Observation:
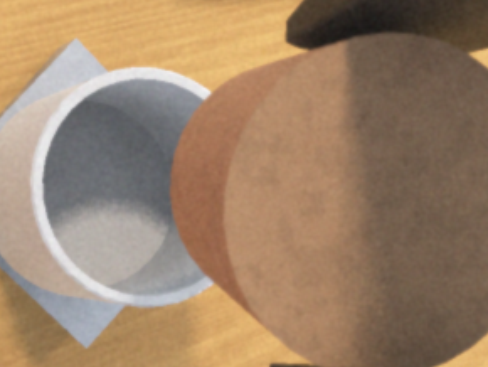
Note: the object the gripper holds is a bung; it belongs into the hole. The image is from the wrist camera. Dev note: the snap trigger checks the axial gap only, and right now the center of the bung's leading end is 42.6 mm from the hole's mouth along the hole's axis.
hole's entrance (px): (148, 188)
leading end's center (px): (288, 187)
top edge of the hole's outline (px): (136, 78)
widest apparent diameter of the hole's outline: 218 px
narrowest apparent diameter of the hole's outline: 204 px
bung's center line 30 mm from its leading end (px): (368, 205)
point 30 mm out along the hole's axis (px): (215, 181)
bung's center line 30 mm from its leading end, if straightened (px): (400, 178)
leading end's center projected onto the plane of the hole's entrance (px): (180, 196)

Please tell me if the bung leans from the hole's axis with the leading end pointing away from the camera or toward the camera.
away

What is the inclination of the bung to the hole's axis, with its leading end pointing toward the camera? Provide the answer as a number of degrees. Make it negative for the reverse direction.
-8

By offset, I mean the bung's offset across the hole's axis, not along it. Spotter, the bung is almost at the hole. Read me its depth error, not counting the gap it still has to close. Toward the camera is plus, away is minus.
-5.0 mm

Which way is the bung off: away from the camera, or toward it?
away
